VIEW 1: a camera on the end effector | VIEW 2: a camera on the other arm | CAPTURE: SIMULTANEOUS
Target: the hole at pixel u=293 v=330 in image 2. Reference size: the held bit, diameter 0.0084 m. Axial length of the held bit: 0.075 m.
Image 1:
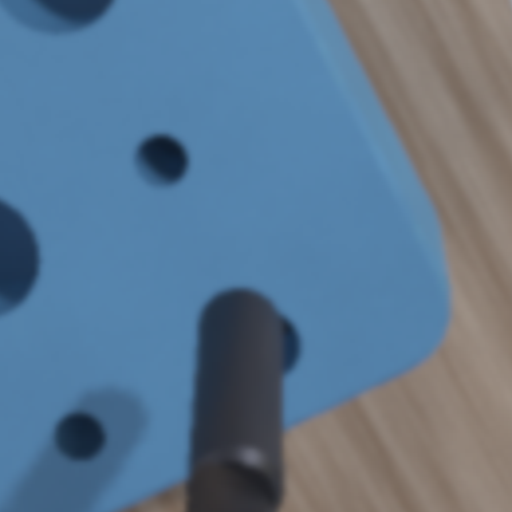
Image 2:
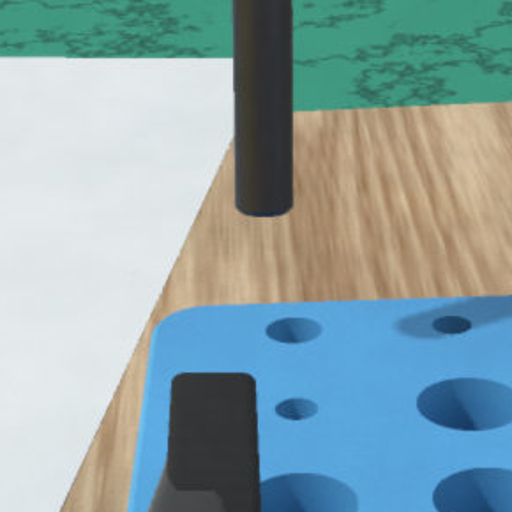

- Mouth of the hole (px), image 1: (263, 346)
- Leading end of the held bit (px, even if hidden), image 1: (239, 321)
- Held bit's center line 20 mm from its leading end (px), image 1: (237, 417)
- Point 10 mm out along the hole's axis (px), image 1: (258, 372)
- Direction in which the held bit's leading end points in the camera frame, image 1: [-0.01, -0.42, 0.91]
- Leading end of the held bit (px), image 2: (264, 211)
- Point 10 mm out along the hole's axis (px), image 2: (291, 271)
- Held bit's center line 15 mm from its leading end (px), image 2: (263, 108)
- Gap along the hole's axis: 23.9 mm
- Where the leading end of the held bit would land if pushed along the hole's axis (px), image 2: (270, 358)
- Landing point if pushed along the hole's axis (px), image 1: (253, 263)
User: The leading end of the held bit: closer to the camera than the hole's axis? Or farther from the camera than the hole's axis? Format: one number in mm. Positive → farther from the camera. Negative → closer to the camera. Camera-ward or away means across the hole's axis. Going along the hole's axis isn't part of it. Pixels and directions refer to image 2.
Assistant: -9.1
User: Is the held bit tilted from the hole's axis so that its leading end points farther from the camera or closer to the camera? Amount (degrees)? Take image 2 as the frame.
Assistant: 10° closer
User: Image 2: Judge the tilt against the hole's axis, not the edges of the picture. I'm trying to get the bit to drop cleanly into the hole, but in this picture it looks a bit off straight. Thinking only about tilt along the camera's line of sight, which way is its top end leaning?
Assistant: Away from the camera
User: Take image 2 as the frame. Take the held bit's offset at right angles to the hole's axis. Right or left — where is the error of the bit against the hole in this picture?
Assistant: Left
